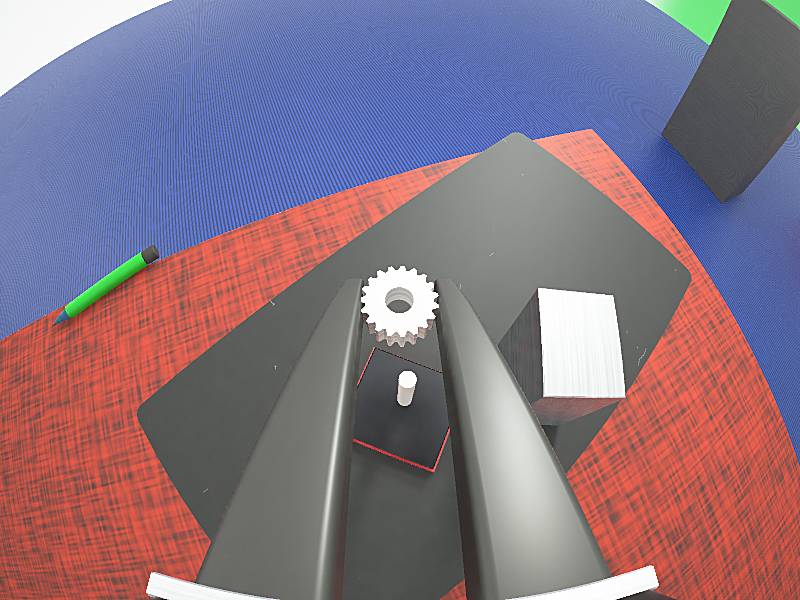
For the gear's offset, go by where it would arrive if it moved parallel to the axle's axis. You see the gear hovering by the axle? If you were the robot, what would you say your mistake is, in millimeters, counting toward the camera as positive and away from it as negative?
-16.9 mm
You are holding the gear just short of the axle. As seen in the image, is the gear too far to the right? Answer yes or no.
No
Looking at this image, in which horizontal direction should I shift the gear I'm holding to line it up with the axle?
To the right.
